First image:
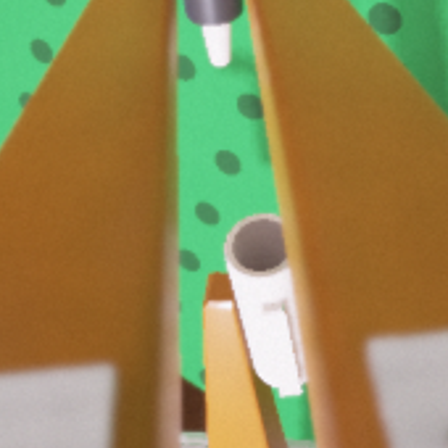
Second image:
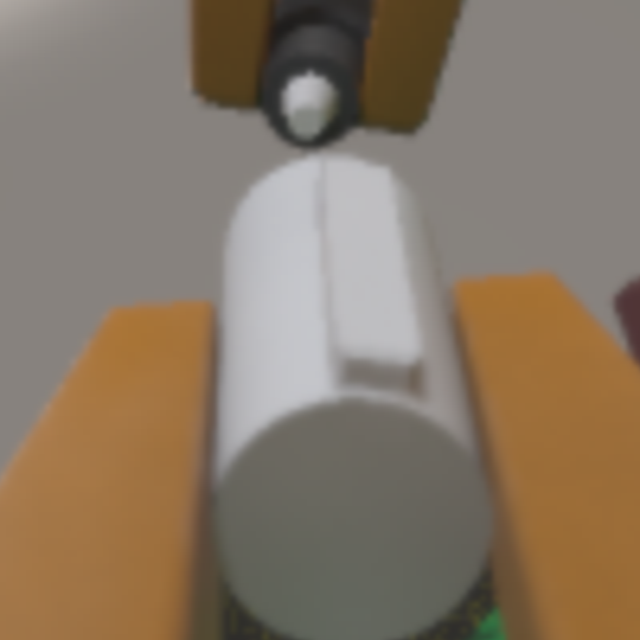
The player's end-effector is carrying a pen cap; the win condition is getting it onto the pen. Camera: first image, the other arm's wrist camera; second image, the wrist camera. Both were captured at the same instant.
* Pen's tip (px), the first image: [220, 59]
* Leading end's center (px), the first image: [261, 244]
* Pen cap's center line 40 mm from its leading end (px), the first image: [284, 349]
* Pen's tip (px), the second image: [305, 121]
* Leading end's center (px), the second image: [329, 254]
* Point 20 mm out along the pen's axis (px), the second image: [296, 165]
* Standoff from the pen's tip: 4.67 cm
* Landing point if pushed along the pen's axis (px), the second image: [344, 130]
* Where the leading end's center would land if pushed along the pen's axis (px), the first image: [242, 56]
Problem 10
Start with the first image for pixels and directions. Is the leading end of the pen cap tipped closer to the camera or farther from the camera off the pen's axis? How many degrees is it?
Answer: Closer, 5°
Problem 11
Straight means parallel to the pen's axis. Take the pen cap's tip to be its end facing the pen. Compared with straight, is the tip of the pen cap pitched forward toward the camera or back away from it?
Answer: The tip is pitched forward toward the camera.
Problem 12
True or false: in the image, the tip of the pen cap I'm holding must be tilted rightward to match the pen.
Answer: True
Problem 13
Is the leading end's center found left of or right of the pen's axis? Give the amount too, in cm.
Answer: Right, 0.36 cm
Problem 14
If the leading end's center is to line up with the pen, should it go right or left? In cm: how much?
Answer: Left, 0.36 cm
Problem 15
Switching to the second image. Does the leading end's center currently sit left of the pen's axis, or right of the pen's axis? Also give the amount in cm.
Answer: Right, 0.36 cm
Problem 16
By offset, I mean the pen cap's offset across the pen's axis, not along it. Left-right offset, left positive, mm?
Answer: -3.6 mm
